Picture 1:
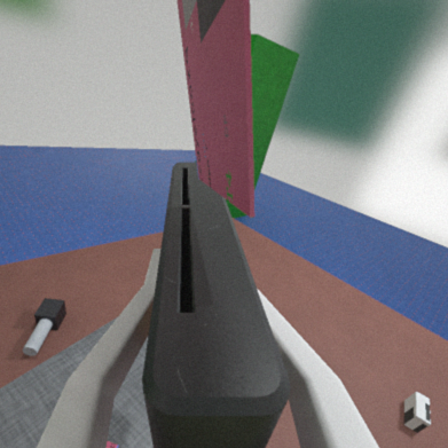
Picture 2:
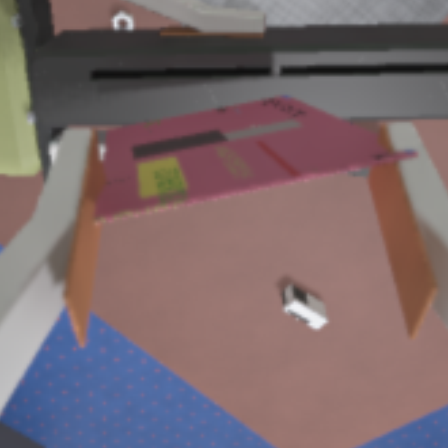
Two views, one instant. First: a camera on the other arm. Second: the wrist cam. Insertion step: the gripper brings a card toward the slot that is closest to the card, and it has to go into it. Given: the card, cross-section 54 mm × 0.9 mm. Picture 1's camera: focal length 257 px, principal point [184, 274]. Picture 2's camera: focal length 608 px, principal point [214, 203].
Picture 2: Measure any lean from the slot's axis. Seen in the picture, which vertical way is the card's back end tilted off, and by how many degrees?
Up, 8.9°
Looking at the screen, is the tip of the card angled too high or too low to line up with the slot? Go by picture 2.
Too low
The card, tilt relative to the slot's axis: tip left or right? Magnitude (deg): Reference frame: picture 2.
left, 7.3°
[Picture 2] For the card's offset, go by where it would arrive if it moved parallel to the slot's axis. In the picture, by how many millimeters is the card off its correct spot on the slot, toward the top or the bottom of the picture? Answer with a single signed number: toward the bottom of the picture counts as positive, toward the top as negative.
+9 mm
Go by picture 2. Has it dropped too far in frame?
Yes
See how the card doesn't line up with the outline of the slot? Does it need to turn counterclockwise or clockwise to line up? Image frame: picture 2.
clockwise
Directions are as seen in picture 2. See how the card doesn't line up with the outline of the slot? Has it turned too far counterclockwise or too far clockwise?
counterclockwise
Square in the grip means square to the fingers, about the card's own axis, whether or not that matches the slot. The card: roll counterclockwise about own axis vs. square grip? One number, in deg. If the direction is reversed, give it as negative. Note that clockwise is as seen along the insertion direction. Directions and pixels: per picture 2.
8.8
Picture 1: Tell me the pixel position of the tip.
[217, 192]
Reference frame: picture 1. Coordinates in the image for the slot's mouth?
[185, 244]
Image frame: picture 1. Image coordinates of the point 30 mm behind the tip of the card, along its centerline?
[205, 55]
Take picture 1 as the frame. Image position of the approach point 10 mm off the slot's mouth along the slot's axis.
[185, 211]
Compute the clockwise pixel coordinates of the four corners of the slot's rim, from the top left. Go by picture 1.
[181, 207], [189, 207], [193, 311], [179, 311]
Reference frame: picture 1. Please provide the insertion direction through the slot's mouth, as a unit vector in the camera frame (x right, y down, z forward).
[0.00, 0.80, 0.60]
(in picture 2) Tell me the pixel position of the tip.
[198, 113]
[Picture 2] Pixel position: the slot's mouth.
[180, 73]
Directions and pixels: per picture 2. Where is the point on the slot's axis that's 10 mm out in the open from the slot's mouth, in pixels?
[179, 81]
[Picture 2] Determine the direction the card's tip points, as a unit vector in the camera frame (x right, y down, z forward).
[-0.14, -0.28, 0.95]
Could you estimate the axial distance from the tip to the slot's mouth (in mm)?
14 mm
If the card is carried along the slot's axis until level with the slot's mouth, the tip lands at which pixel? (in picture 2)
[198, 100]
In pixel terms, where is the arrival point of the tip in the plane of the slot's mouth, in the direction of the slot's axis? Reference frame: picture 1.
[214, 235]
